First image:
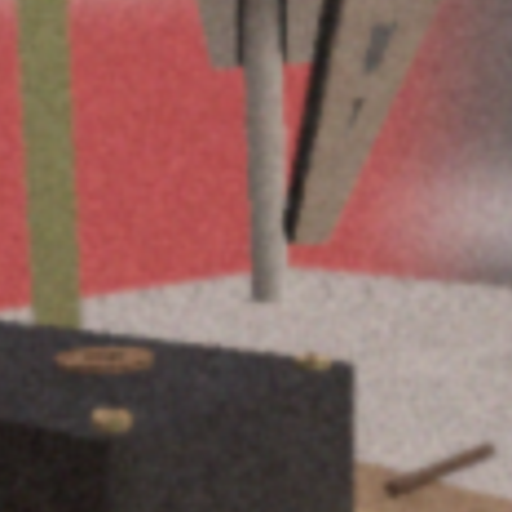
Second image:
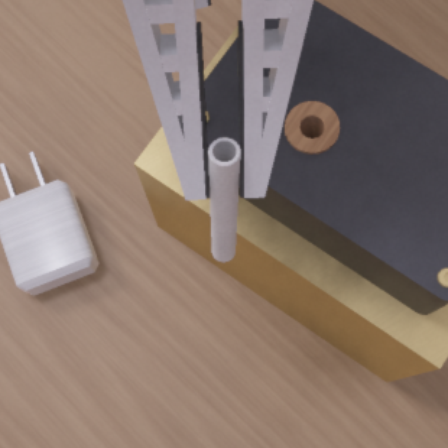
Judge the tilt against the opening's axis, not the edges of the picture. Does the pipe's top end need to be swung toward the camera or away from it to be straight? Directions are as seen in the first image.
The top end needs to be swung away from the camera.
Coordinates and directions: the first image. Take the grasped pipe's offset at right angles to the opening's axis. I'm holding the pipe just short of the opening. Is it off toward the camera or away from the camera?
It's off away from the camera.
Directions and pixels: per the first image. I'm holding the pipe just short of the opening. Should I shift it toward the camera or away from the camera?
I should shift it toward the camera.
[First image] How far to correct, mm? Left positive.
26.9 mm
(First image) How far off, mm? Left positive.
-26.9 mm
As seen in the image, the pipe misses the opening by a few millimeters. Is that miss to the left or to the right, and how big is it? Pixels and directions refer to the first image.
To the right, 26.9 mm
